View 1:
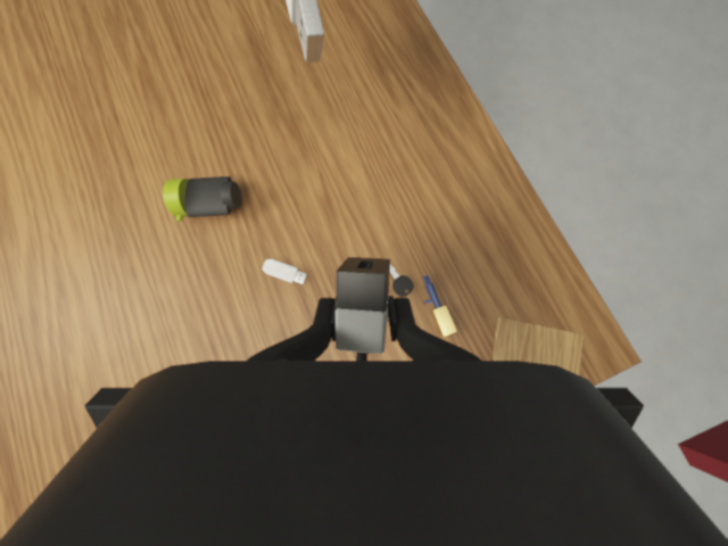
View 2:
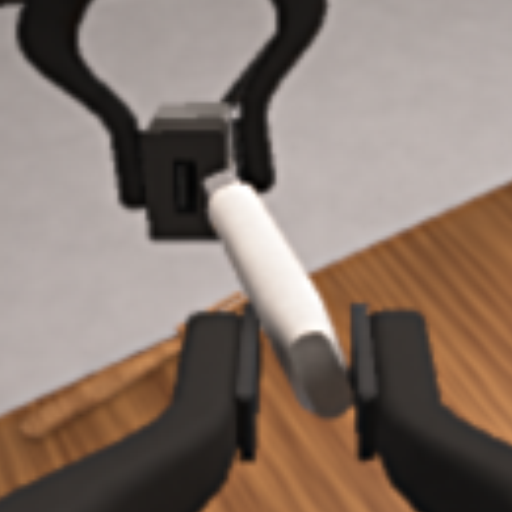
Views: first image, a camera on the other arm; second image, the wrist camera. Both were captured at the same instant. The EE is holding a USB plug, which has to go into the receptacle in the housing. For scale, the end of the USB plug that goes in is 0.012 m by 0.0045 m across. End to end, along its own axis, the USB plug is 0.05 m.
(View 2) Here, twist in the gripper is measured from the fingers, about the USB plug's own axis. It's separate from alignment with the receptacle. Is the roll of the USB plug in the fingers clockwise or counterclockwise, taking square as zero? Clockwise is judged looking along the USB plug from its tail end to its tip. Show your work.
Across its tip, its midline runs from [216, 213] to [243, 201]
Square in the fingers, that would run from [215, 209] to [244, 206]
So it's rolled about 20° counterclockwise
Answer: Counterclockwise
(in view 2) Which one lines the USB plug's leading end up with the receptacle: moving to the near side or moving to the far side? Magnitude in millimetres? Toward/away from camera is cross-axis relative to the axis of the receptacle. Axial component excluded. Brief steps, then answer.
View 2: tip at [230, 207], receptacle at [185, 187]
View 1: tip at [314, 49], receptacle at [365, 264]
Let g be the gap along the axis, d the offset away from view 2's camera, and s the offset to the right in view 2
s ≈ 8.7 mm
In view 2 it looks 0.6 mm out along the axis: 0.3 g + 0.95 d - 0.06 s = 0.6
In view 1 it looks 58.8 mm out along the axis: 0.97 g + 0.21 d + 0.09 s = 58.8
Solving: g = 63.9 mm, d = -19.0 mm
Answer: Far side, 19.0 mm
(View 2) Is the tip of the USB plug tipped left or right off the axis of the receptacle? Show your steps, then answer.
Tip at [230, 207]
50 mm back along its center line: [321, 375]
If it were straight, that would be at [199, 348]
The difference has a component of 126.2 px right
At about 9.14 px/mm, that's 126.2 / 9.14 = 13.8 mm
Its tail end leans asin(13.8 / 50) = 16° that way, so its tip points left
Answer: Left
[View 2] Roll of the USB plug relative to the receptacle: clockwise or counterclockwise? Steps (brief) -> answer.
Across its tip, its midline runs from [216, 213] to [243, 201]
Matched to the receptacle, that would run from [215, 209] to [244, 206]
So it's rolled about 21° counterclockwise
Answer: Counterclockwise
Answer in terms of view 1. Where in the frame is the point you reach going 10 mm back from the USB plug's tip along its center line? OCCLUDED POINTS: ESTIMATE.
[305, 11]
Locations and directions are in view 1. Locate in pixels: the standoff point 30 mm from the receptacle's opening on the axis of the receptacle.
[368, 179]
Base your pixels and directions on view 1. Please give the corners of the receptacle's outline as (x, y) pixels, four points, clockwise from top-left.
[361, 260], [374, 261], [370, 269], [356, 268]
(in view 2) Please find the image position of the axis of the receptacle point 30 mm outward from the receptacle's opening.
[168, 232]
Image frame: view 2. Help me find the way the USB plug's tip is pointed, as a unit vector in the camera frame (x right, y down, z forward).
[-0.27, -0.36, 0.89]
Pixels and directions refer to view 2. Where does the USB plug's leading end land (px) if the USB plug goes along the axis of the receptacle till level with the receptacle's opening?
[249, 116]
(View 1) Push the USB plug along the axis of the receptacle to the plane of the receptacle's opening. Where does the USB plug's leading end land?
[316, 272]
